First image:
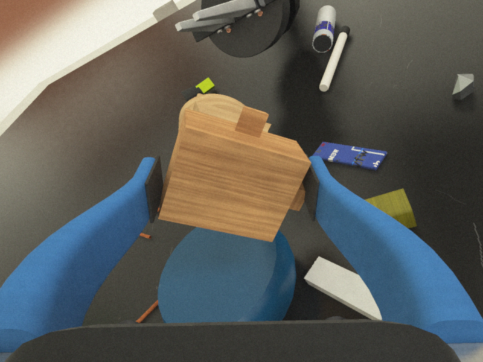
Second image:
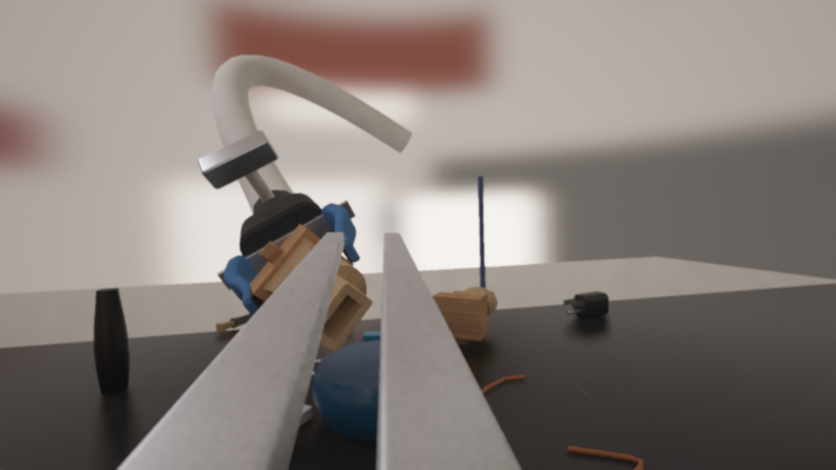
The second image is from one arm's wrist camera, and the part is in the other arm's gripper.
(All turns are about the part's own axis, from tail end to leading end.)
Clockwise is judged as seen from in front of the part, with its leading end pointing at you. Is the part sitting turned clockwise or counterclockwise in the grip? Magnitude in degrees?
counterclockwise, 19.8°
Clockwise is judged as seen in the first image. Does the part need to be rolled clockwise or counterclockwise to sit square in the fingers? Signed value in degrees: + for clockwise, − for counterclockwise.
-19.8
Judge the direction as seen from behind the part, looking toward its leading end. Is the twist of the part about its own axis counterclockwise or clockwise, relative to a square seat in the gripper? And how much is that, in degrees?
clockwise, 19.8°
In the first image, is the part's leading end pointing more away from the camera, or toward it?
away
